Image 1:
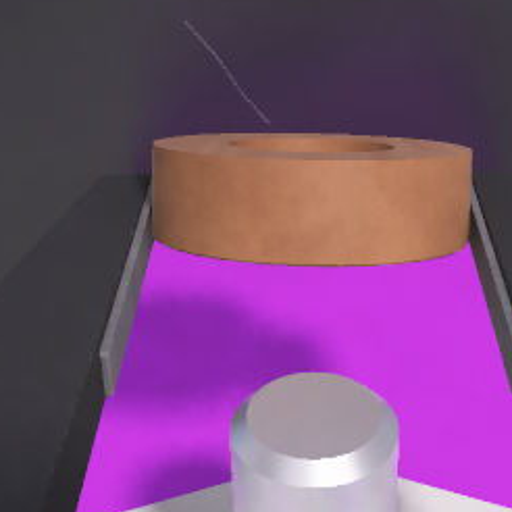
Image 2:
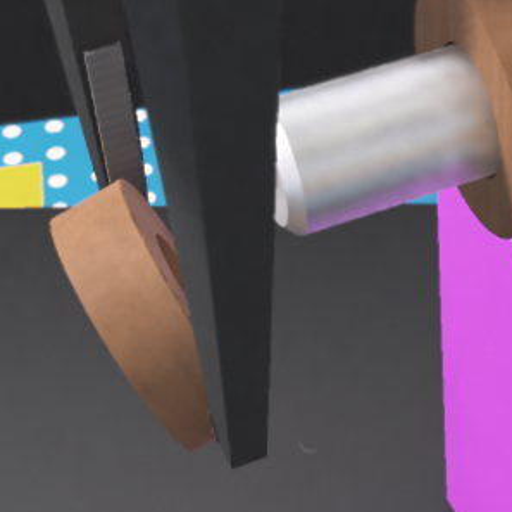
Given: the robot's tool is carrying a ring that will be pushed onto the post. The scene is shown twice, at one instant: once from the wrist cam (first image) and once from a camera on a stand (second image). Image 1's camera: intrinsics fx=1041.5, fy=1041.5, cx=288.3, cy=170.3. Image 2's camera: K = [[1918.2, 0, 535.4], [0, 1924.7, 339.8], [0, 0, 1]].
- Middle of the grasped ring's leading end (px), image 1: x=309, y=236
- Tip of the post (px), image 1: x=314, y=413
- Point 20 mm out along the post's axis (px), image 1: x=312, y=261
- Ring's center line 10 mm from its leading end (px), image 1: x=311, y=155
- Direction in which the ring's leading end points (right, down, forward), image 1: [-0.02, 0.99, 0.11]
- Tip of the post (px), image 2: x=266, y=173
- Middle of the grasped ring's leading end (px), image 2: x=194, y=295
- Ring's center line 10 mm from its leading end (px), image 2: x=133, y=330
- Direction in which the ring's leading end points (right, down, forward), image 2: [0.86, -0.51, 0.03]
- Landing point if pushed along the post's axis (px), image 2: x=278, y=267
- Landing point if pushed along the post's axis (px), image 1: x=310, y=323

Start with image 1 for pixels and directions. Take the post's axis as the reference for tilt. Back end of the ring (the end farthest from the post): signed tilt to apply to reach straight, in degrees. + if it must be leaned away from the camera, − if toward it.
-19.8°

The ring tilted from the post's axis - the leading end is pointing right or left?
Left

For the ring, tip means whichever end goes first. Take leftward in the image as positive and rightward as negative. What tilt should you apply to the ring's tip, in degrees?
-1.8°

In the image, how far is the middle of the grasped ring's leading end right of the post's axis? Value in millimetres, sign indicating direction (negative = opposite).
-0.3

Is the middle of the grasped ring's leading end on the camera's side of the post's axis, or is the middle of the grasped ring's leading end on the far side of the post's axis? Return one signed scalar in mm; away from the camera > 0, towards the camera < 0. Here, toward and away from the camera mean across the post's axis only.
17.9

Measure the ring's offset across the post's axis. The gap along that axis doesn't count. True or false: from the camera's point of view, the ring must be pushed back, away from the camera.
False
